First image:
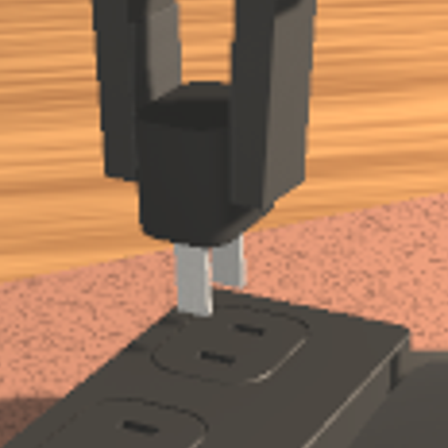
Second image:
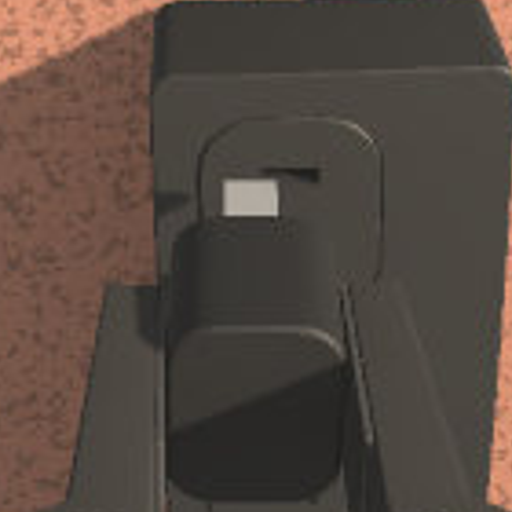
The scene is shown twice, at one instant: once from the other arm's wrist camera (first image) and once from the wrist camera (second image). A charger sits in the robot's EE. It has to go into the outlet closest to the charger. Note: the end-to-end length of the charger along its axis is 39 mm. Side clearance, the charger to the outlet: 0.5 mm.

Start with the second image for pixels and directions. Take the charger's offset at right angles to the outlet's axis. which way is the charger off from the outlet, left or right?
left

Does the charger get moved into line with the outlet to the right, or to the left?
right

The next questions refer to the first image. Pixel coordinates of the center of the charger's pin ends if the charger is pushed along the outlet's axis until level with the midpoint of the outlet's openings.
(213, 331)

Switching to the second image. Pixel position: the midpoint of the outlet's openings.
(290, 219)

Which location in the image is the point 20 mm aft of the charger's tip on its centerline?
(252, 320)

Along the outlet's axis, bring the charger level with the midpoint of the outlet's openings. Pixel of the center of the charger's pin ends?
(248, 201)

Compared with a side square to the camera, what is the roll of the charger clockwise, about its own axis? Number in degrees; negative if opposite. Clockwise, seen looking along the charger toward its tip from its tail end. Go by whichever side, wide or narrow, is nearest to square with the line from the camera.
2

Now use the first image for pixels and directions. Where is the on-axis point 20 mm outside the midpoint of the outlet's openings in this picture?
(229, 245)

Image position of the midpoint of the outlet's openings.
(231, 343)

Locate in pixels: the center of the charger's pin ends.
(212, 299)

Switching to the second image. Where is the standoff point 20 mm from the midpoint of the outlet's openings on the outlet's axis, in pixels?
(298, 303)

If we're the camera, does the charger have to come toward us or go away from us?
away from us

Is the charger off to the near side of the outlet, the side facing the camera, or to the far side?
near

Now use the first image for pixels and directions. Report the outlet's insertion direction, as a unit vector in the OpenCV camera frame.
[-0.03, 0.90, 0.43]

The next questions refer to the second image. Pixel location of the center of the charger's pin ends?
(249, 228)
